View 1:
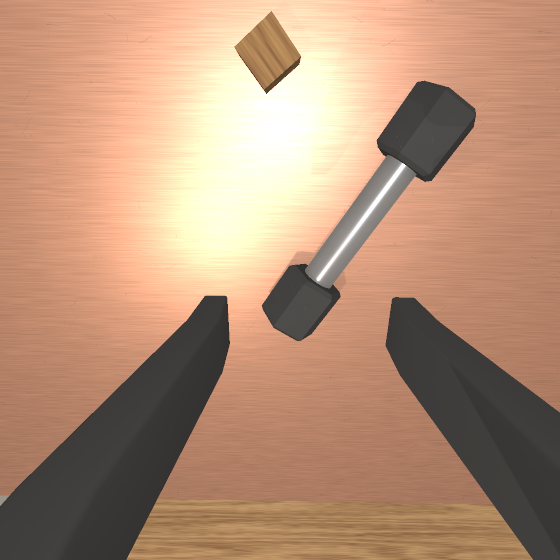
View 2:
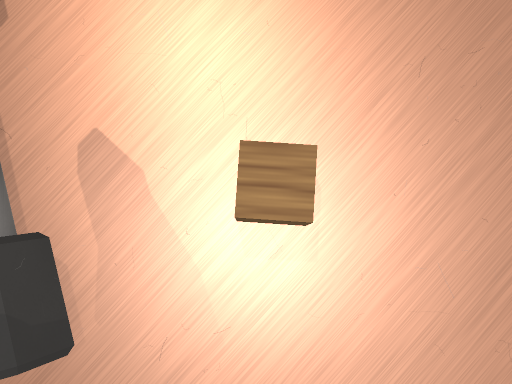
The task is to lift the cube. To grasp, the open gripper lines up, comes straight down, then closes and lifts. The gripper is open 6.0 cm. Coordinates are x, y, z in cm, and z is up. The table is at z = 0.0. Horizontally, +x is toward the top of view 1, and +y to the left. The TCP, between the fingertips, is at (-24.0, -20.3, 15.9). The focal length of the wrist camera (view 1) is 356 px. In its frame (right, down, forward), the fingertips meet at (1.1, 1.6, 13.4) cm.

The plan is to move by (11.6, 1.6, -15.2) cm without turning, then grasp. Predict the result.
It's held firmly, and lifts cleanly.

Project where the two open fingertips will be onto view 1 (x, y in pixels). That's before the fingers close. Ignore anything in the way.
(227, 48) and (320, 48)

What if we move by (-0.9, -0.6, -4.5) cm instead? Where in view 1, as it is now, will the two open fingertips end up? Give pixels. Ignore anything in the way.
(255, 292) and (374, 293)

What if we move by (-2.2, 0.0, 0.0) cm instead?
(231, 369) and (382, 371)

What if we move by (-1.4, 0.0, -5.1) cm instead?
(244, 297) and (358, 298)

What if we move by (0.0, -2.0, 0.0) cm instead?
(281, 321) and (441, 323)

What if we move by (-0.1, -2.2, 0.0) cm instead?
(286, 324) and (445, 326)

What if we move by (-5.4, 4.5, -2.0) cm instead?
(149, 399) and (272, 400)

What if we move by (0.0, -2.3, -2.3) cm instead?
(290, 296) and (428, 297)

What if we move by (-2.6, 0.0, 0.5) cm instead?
(230, 386) and (384, 388)
